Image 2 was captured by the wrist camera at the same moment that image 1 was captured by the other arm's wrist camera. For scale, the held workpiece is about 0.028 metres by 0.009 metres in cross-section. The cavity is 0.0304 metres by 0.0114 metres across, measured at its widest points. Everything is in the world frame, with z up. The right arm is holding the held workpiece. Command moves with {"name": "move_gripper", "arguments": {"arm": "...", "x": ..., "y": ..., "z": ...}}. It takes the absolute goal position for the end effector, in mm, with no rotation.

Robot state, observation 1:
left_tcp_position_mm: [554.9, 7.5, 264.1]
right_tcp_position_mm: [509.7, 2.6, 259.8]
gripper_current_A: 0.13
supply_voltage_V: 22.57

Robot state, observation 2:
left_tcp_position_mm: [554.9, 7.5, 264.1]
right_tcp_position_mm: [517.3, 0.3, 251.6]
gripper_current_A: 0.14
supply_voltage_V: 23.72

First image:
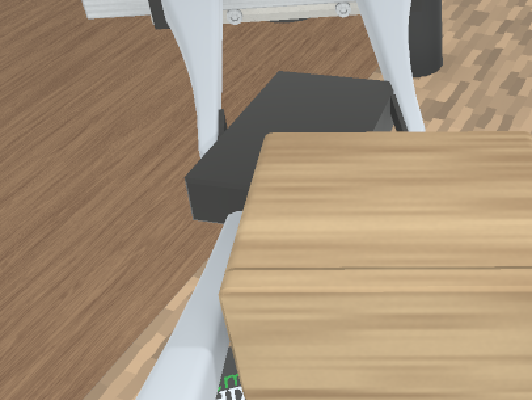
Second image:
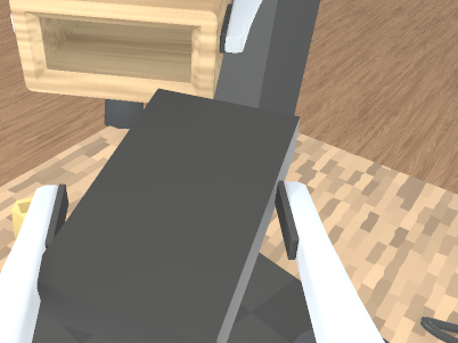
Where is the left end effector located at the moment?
[554.9, 7.5, 264.1]
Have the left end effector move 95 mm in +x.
{"name": "move_gripper", "arguments": {"arm": "left", "x": 649.9, "y": 7.5, "z": 264.1}}
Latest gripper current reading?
0.14 A
